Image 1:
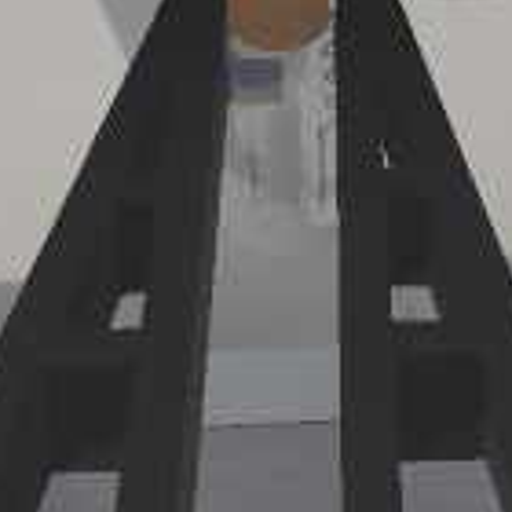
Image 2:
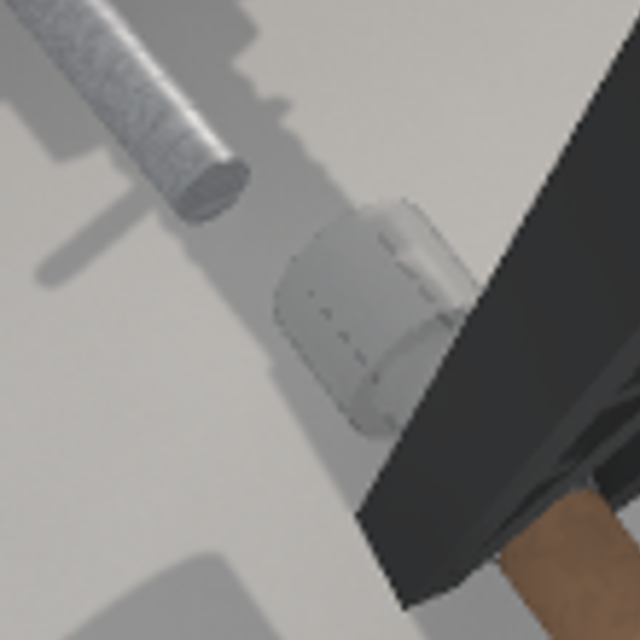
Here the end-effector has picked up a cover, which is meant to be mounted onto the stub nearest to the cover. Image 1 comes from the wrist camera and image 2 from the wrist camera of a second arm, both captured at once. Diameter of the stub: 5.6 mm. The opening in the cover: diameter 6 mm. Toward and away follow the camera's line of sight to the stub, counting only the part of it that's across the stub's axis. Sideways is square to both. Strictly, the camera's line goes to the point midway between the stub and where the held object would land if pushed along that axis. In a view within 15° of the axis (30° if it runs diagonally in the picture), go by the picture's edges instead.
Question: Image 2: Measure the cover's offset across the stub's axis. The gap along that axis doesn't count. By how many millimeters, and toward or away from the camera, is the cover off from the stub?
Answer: 8.4 mm away from the camera.
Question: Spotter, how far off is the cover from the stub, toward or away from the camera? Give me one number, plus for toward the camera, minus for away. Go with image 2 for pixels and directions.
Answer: -8.4 mm
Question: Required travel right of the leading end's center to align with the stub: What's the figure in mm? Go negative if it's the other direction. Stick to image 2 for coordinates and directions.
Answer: -3.7
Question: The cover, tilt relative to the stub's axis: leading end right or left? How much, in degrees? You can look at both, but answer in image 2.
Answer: right, 2°
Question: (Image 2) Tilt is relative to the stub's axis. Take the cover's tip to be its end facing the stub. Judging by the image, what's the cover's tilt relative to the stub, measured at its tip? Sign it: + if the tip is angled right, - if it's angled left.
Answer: 2°
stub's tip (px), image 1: [380, 290]
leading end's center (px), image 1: [289, 198]
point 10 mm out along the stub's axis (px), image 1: [375, 223]
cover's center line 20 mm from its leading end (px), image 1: [281, 48]
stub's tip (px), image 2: [213, 191]
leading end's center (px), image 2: [348, 267]
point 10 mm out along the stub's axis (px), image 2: [298, 295]
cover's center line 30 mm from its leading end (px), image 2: [598, 596]
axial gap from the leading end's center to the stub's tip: 6.1 mm
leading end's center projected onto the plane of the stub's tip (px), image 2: [298, 206]
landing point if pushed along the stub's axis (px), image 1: [294, 238]
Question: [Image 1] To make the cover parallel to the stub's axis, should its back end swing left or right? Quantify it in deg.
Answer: left, 3°
